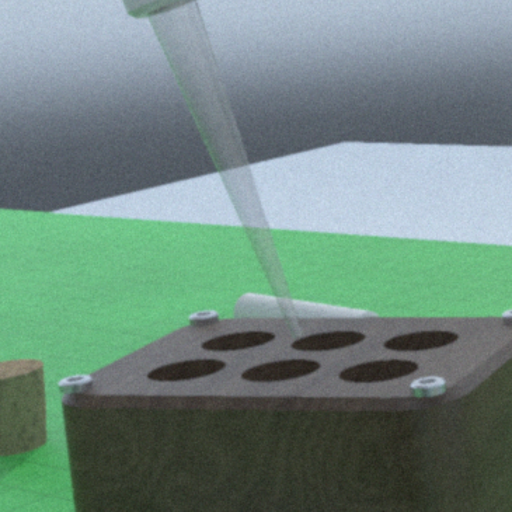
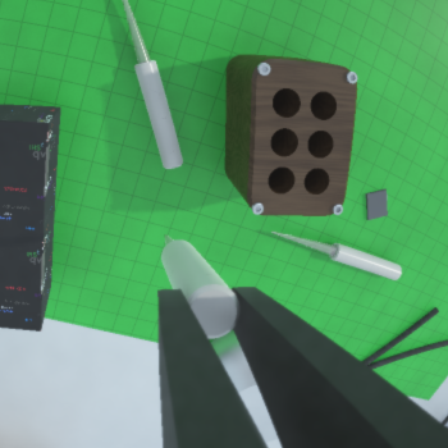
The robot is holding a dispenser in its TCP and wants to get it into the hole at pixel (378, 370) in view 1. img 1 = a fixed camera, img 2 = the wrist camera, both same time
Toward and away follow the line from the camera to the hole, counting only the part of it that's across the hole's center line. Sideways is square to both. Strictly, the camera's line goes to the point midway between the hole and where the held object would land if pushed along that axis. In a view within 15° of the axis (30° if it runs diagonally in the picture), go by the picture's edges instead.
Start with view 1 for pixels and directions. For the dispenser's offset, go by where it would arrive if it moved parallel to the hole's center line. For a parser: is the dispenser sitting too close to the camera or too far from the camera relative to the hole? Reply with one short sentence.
It is too close to the camera.

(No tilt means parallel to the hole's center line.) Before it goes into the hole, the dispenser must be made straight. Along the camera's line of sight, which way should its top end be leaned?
Toward the camera

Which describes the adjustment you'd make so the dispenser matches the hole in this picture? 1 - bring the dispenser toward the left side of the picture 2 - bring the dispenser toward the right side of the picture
2

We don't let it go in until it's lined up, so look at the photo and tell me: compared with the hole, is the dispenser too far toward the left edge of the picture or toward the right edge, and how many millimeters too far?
Toward the left edge, 12.6 mm

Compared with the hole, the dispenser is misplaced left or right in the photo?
Left

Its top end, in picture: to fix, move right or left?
right

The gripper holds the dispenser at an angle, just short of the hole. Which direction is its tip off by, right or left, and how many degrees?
Right, 15 degrees
